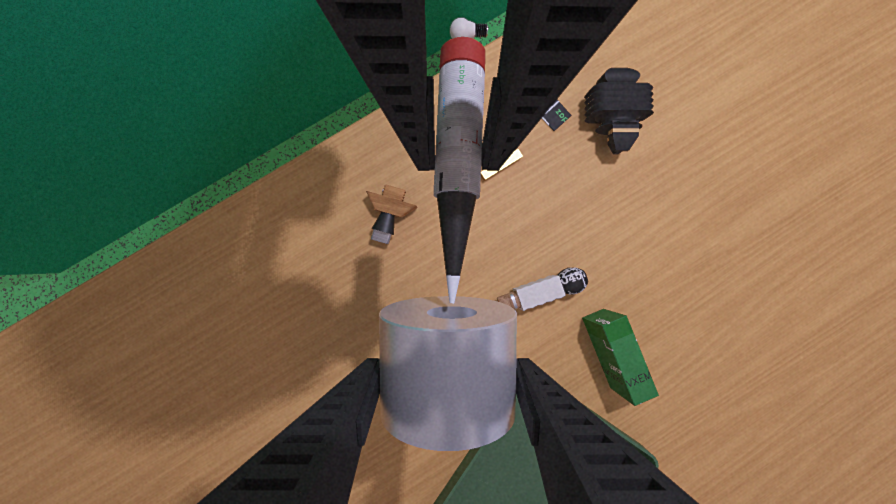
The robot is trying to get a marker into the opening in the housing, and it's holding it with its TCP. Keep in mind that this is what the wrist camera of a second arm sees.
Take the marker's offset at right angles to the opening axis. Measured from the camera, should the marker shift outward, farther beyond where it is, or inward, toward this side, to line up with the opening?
Inward
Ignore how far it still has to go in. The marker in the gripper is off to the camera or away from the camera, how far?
Away from the camera, 2.7 mm.
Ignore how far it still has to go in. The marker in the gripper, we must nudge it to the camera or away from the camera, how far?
To the camera, 2.7 mm.
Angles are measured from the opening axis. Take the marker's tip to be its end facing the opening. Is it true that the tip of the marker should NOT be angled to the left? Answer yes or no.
yes
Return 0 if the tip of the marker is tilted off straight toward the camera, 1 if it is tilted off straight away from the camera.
0
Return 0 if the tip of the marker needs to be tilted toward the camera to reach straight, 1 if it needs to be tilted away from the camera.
1
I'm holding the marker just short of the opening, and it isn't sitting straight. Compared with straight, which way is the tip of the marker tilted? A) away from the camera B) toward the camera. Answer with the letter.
B
